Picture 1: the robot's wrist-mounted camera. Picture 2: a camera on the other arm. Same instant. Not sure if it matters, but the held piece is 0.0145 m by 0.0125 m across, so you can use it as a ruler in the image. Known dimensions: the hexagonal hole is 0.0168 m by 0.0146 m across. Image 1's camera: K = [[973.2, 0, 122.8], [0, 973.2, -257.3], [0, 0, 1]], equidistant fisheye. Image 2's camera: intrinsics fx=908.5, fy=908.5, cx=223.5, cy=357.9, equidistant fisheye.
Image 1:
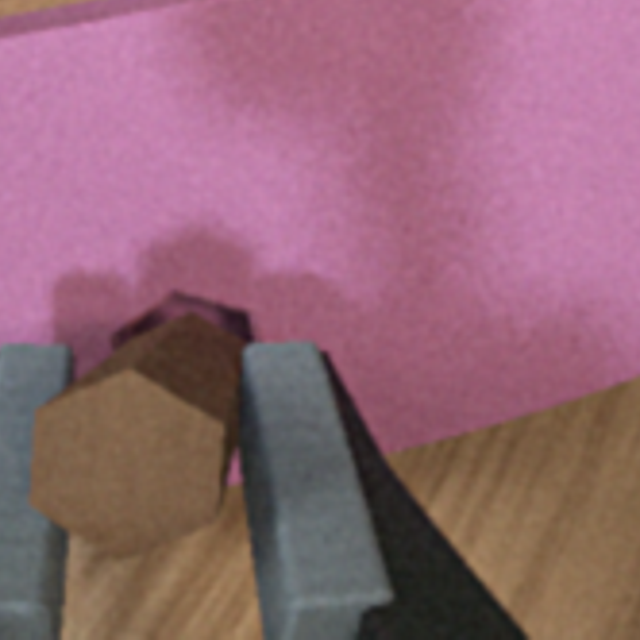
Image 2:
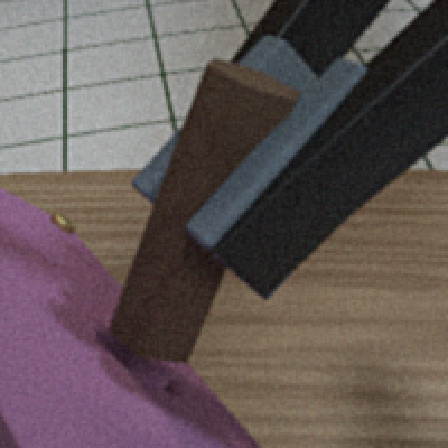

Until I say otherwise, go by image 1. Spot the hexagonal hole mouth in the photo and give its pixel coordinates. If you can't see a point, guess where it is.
(190, 359)
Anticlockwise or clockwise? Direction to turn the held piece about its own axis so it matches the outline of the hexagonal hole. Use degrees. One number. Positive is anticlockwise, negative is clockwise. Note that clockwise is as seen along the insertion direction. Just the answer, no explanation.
12
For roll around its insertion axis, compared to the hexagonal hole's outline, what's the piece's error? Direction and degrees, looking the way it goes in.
Clockwise 12°
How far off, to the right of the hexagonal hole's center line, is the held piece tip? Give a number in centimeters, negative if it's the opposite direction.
-0.01
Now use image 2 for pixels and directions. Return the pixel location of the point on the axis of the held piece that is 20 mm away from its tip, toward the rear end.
(198, 219)
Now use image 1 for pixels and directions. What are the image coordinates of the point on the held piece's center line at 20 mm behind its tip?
(165, 409)
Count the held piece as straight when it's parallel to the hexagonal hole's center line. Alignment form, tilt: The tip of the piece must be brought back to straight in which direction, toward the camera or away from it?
The tip must be brought back 21° toward the camera.
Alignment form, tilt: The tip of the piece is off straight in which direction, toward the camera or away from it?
The tip is off straight by 21° away from the camera.
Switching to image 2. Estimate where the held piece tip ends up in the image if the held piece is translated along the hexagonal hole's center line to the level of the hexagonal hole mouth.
(136, 359)
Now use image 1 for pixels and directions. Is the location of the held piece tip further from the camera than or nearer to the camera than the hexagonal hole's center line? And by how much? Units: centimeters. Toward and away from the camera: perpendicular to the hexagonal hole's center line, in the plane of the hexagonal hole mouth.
0.06 cm nearer
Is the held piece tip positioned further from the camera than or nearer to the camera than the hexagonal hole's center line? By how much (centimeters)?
0.06 cm nearer
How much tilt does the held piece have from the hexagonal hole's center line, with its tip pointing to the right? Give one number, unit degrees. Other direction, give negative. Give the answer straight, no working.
5
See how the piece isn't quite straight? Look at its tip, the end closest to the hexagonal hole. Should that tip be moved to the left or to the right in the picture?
Left
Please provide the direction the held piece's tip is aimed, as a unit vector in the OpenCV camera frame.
[0.16, 0.46, 0.87]
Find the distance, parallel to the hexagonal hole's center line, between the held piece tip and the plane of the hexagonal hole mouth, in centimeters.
0.43 cm
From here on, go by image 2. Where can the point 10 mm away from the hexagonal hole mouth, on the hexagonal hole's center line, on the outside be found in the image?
(178, 308)
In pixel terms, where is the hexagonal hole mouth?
(138, 360)
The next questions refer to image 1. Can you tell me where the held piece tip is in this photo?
(188, 374)
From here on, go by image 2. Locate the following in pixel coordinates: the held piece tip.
(153, 337)
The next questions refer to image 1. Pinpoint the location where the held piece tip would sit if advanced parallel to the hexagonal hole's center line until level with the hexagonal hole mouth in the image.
(189, 355)
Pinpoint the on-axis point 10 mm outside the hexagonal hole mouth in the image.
(189, 405)
